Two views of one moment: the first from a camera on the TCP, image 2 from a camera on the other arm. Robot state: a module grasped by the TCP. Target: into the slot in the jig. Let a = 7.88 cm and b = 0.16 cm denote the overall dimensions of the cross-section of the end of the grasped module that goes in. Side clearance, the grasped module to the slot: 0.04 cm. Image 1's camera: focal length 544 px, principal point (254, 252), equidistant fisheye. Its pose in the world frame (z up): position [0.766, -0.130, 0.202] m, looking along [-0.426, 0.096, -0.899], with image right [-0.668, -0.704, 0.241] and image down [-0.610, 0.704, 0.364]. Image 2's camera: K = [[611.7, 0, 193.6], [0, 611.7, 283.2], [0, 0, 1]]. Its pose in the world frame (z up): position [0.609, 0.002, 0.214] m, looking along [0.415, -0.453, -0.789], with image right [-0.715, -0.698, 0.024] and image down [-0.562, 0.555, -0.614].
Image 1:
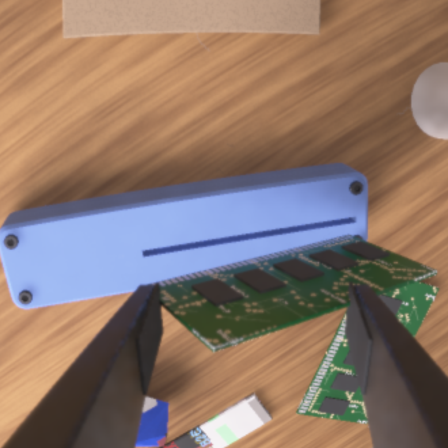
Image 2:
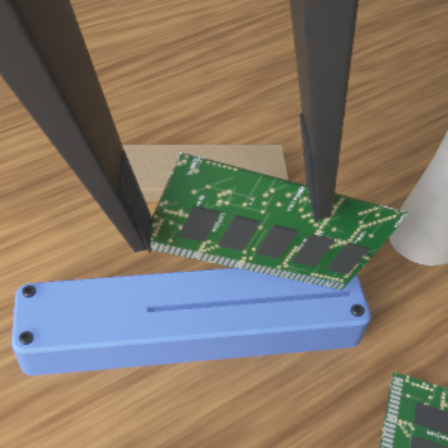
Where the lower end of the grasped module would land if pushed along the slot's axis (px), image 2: (241, 302)
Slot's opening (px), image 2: (250, 301)
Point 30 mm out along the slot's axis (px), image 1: (277, 268)

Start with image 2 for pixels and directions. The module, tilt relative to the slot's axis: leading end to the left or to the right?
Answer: Left

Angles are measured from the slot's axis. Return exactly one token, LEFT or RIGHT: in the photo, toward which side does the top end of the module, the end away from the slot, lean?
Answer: RIGHT
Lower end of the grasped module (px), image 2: (246, 268)

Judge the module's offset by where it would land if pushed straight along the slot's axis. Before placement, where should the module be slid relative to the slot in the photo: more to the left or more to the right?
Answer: It should be slid more to the right.
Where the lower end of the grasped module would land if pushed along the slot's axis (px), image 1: (243, 237)
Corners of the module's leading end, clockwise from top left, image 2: (144, 245), (337, 286), (337, 290), (144, 248)
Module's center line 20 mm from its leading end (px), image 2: (270, 231)
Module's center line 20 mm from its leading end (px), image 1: (295, 279)
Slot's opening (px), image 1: (253, 235)
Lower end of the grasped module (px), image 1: (257, 258)

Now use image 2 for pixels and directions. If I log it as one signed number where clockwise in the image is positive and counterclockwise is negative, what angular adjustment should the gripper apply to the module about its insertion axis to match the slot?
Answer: -4°

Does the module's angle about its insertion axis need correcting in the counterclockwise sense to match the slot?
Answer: Yes.
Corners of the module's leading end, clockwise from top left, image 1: (149, 283), (345, 234), (344, 239), (149, 288)

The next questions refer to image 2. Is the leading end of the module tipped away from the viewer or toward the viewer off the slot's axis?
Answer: Toward

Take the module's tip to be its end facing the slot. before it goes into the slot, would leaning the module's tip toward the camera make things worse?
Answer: yes
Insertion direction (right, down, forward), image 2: [-0.02, 0.61, 0.79]

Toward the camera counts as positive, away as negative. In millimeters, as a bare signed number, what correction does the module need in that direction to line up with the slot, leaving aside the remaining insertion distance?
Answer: -1.1

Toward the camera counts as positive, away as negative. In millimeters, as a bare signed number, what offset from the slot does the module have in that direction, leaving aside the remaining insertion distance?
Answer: 1.1
